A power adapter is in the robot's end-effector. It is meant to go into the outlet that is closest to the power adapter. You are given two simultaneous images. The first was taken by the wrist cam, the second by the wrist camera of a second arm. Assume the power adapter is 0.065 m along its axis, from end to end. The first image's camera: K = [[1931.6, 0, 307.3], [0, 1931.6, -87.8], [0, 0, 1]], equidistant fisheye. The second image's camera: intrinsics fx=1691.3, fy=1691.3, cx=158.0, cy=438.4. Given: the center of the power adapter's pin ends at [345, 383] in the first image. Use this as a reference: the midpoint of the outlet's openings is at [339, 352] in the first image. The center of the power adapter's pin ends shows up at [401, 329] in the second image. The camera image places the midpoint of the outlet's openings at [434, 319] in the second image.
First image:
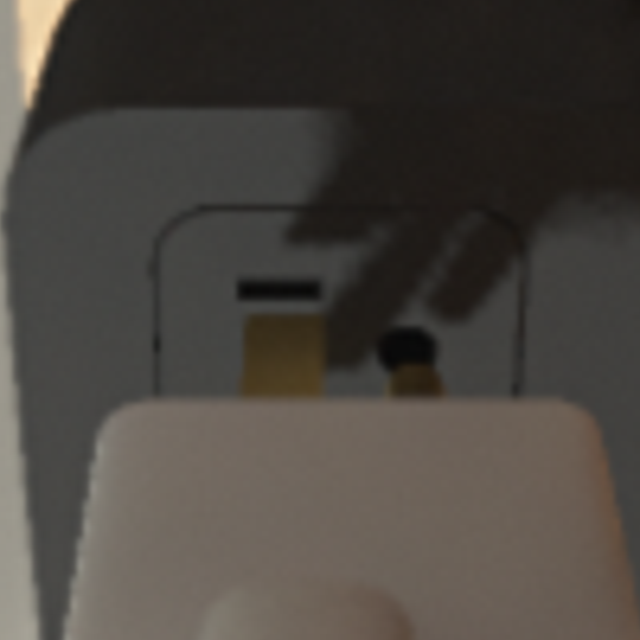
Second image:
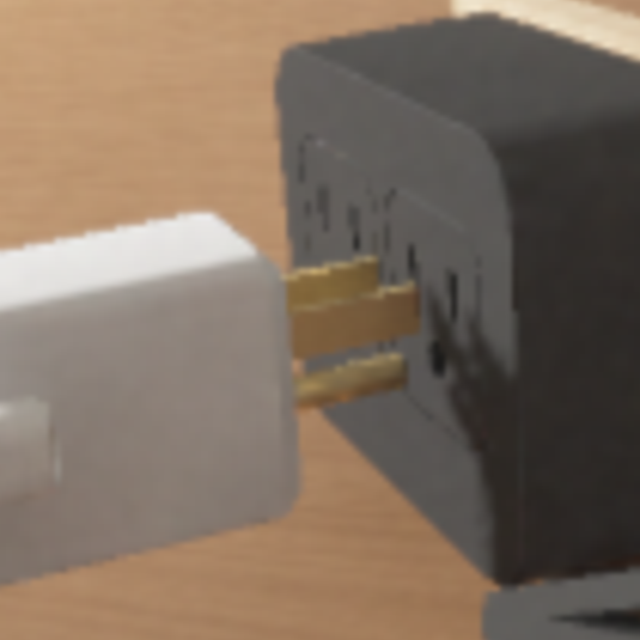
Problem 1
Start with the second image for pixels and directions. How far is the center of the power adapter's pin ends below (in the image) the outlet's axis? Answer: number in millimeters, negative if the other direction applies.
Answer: 0.4
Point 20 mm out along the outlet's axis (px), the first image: [342, 492]
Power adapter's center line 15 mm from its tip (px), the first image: [347, 490]
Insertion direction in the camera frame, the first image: [0.00, -0.34, 0.94]
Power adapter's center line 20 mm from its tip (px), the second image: [259, 360]
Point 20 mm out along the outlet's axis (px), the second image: [293, 350]
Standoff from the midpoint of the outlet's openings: 4.9 mm
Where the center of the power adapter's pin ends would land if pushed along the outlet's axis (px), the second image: [434, 321]
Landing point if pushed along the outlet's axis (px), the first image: [344, 352]
